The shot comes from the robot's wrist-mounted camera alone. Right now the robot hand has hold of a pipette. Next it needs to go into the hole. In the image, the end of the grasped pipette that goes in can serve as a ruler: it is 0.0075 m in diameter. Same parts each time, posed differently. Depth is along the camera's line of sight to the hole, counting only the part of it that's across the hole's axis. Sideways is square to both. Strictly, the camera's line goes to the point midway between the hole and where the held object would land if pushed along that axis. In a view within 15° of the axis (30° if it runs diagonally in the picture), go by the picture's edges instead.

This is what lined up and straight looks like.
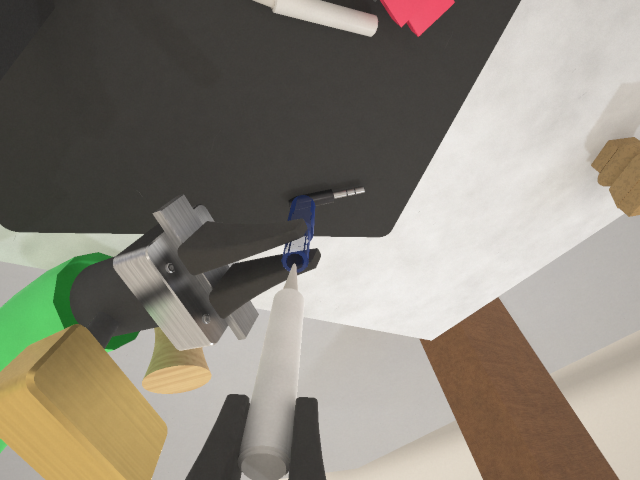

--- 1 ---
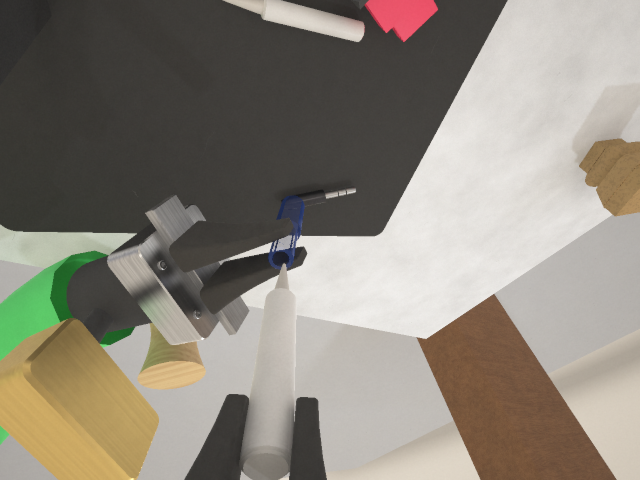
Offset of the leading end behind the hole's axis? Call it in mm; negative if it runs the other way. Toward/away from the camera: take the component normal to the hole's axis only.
-3.2
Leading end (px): [284, 264]
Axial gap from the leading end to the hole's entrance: 10.9 mm

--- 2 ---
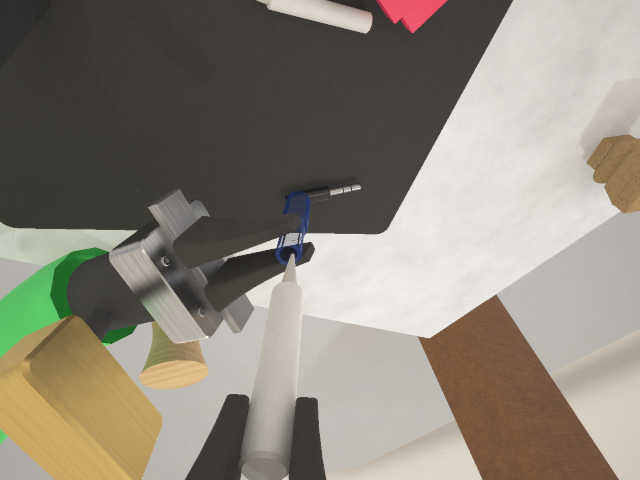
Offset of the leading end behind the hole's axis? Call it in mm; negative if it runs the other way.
-3.7
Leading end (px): [292, 254]
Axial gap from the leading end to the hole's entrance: 6.9 mm

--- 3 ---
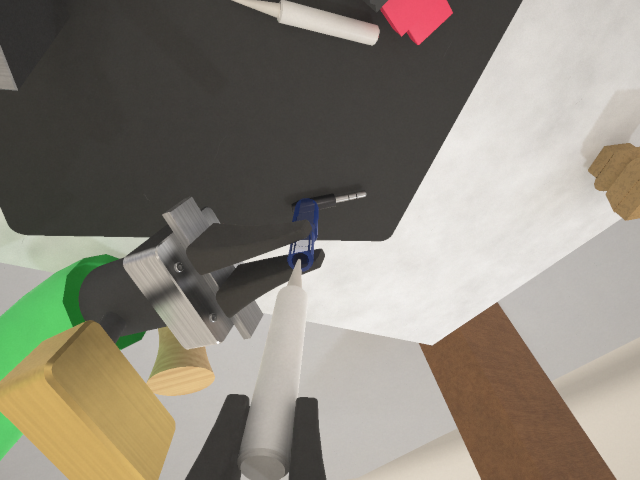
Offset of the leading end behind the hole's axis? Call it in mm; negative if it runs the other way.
-4.3
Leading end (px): [299, 260]
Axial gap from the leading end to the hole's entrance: 8.6 mm

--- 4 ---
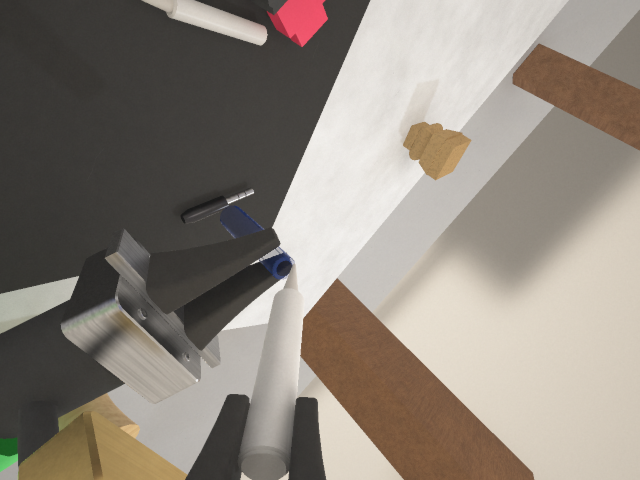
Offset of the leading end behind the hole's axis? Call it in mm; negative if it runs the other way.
-4.8
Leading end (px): [294, 265]
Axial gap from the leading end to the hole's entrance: 9.9 mm

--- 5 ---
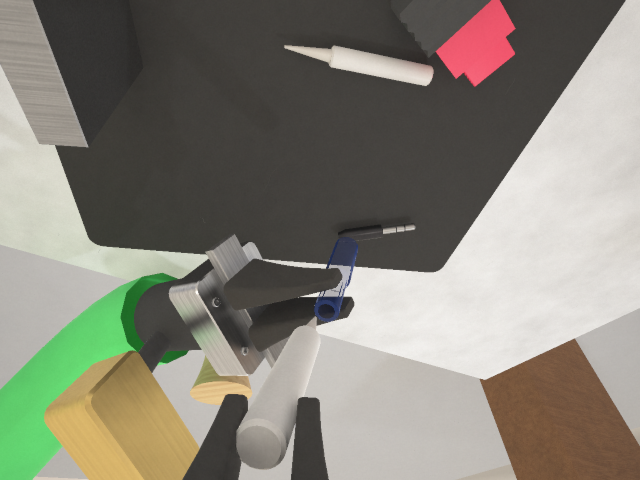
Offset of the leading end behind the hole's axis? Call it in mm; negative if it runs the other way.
1.4
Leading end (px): [315, 318]
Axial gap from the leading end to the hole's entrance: 6.0 mm

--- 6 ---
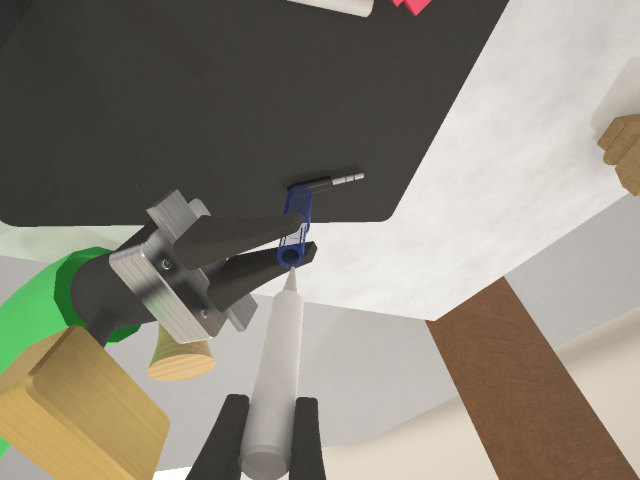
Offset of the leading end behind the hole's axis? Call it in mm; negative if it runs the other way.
3.6
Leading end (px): [293, 267]
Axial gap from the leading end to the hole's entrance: 3.5 mm

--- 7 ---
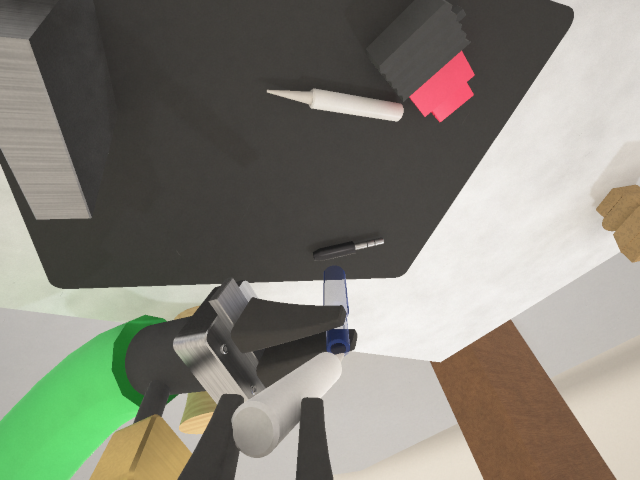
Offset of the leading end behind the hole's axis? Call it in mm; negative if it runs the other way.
-12.1
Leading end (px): [342, 354]
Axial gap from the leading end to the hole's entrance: 17.6 mm
